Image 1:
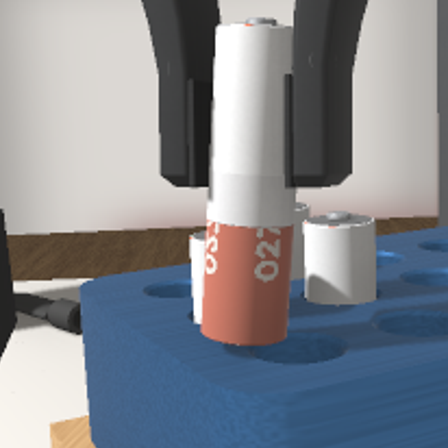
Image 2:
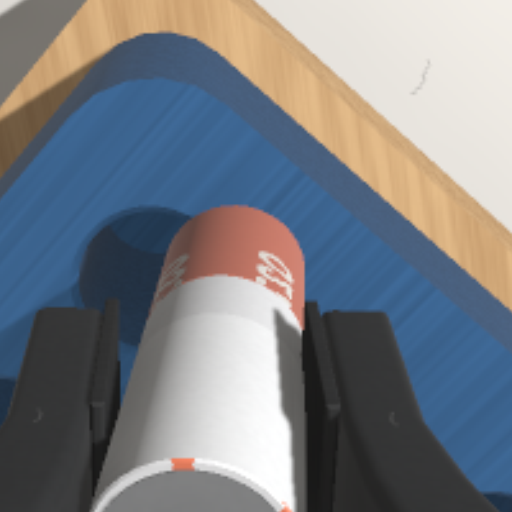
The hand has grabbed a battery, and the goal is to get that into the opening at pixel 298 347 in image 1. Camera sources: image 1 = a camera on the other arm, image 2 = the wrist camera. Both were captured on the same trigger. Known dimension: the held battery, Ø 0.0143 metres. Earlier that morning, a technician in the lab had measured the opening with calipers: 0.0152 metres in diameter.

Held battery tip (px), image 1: [243, 334]
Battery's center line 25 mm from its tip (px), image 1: [252, 185]
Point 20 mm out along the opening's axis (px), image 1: [293, 227]
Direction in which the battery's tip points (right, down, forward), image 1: [-0.05, 0.99, 0.15]
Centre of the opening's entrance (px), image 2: [150, 283]
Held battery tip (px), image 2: [234, 270]
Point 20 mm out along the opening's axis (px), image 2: [143, 357]
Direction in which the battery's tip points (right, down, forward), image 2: [0.11, -0.40, 0.91]
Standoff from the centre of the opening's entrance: 2.1 mm
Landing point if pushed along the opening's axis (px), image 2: [233, 264]
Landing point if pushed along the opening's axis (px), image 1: [244, 347]
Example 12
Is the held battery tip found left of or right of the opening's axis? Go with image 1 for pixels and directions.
Left
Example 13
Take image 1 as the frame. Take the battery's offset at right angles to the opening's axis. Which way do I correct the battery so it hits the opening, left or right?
right
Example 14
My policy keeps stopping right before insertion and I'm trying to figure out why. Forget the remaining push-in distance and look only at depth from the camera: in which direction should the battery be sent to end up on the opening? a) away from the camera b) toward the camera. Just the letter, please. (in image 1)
b
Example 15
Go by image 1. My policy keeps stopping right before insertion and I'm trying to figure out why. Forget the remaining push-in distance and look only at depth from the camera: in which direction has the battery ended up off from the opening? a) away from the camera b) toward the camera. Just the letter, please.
a
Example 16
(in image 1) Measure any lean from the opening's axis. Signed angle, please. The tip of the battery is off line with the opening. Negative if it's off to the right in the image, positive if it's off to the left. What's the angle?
6°
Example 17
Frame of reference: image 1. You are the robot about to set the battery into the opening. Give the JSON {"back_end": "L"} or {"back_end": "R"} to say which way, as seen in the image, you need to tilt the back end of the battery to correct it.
{"back_end": "L"}
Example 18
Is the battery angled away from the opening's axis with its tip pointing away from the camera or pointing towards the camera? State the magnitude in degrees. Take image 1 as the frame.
1 degree towards
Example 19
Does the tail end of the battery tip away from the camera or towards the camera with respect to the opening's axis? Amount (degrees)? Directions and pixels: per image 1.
1 degree away
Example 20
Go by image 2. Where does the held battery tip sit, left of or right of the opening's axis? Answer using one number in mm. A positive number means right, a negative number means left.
8.7
